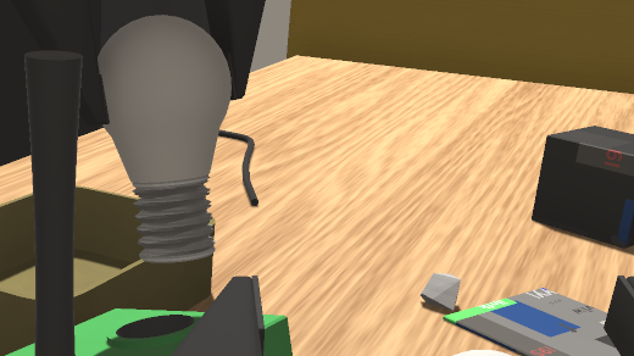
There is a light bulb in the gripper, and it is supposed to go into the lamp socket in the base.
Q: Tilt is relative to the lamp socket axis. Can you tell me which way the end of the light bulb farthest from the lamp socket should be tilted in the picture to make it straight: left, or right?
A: Left
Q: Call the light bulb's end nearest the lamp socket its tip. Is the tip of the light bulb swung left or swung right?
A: It's swung left.
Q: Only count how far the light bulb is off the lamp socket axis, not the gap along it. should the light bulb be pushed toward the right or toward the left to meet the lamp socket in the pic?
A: toward the left
